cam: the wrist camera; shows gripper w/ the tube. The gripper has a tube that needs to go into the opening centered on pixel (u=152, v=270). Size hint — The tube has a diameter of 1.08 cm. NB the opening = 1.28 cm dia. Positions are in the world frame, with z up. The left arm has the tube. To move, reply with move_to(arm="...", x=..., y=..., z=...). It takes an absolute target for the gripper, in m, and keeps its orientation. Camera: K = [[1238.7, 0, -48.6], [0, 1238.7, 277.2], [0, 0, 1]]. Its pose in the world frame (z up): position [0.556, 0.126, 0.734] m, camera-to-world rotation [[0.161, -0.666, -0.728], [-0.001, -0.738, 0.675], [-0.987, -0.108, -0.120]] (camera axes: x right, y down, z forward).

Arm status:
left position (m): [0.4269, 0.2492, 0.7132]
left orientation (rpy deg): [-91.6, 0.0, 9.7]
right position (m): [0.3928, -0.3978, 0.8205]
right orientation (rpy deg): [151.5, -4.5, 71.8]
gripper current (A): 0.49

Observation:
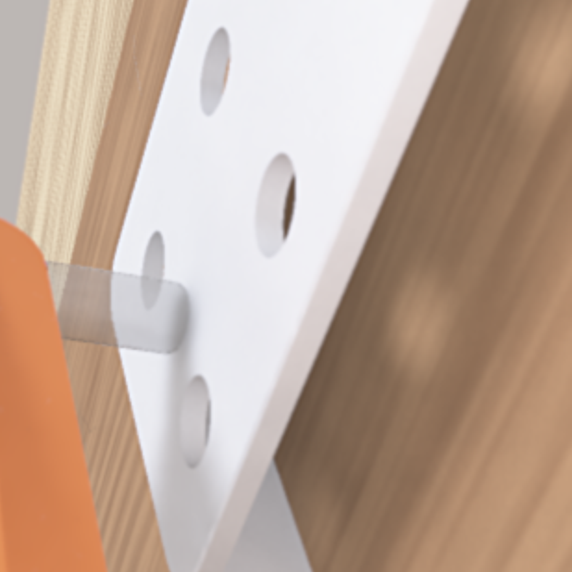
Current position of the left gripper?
[0.4269, 0.2492, 0.7132]
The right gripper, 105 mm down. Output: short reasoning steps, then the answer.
Now at [0.3928, -0.3978, 0.8205]
Move by [0.0000, 0.0000, -0.1050]
x: 0.3928 + 0.0000 = 0.3928
y: -0.3978 + 0.0000 = -0.3978
z: 0.8205 - 0.1050 = 0.7155
Answer: move_to(arm="right", x=0.3928, y=-0.3978, z=0.7155)
